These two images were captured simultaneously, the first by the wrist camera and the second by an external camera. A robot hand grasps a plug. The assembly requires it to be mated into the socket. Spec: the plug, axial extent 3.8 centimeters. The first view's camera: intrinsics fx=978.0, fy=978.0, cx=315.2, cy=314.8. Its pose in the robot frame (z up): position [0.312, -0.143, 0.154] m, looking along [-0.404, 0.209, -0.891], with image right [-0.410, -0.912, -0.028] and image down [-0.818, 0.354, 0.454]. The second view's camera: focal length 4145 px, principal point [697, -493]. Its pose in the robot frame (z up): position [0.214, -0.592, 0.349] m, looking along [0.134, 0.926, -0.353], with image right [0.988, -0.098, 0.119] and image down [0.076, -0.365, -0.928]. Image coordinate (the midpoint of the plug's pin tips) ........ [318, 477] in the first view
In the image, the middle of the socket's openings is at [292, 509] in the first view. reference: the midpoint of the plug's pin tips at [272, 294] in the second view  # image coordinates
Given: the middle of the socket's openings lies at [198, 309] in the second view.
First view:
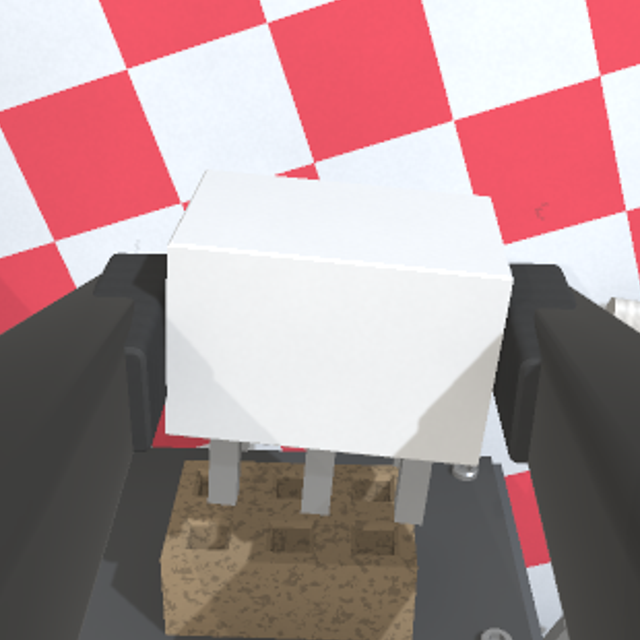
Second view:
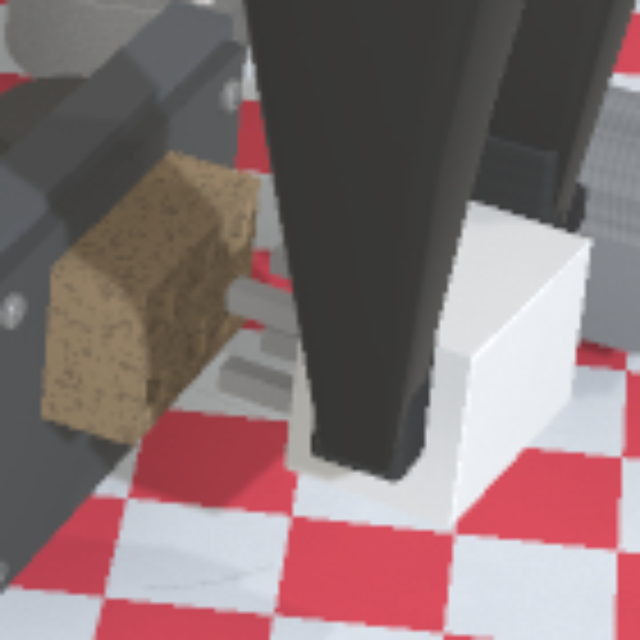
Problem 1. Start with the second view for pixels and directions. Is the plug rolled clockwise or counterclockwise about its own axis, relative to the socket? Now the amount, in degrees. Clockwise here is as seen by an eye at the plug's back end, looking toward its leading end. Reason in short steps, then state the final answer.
Across its leading end, its midline runs from [266, 345] to [277, 243]
Matched to the socket, that would run from [267, 344] to [276, 244]
So it's rolled about 2° clockwise
Final answer: Clockwise, 2 degrees
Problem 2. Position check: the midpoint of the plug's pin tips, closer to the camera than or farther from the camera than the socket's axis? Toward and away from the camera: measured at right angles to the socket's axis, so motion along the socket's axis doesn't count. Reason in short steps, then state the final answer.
The second view: leading end at [272, 294], socket at [198, 309]
The first view: leading end at [318, 477], socket at [292, 509]
Let g be the gap along the axis, d the offset away from the second view's camera, and s the offset downward in the second view
s ≈ -4.7 mm
In the second view it looks 8.8 mm out along the axis: 0.94 g + 0.33 d = 8.8
In the first view it looks 3.4 mm across the axis (right is positive): -0.8 d + 0.6 s = 3.4
Solving: g = 12.1 mm, d = -7.8 mm
Final answer: Closer
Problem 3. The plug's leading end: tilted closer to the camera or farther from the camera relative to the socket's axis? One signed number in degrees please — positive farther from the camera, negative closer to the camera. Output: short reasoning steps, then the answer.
If it were straight, the plug would be seen about 71° from end-on
It's seen about 68° from end-on
Its back end leans 71 - 68 = 3° closer to the camera, so its leading end points farther from the camera
Final answer: 3
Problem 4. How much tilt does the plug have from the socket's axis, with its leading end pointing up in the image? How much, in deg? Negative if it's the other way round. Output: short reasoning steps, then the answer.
Leading end at [272, 294]
30 mm back along its center line: [471, 362]
If it were straight, that would be at [477, 356]
The difference has a component of 7.6 px down in the image
At about 7.7 px/mm, that's 7.6 / 7.7 = 1.0 mm
Its back end leans asin(1.0 / 30) = 2° that way, so its leading end points up in the image
Final answer: 2
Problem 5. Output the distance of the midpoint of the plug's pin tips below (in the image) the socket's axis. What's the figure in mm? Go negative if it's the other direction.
-4.7
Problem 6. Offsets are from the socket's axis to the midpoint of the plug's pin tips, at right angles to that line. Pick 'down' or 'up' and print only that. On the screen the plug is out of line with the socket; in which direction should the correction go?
down
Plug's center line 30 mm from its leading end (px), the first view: [338, 276]
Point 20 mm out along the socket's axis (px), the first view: [293, 394]
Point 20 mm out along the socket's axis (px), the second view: [331, 349]
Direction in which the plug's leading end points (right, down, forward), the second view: [-0.91, -0.24, 0.33]
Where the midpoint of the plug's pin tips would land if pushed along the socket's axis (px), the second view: [190, 270]
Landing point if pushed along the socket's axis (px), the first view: [317, 547]
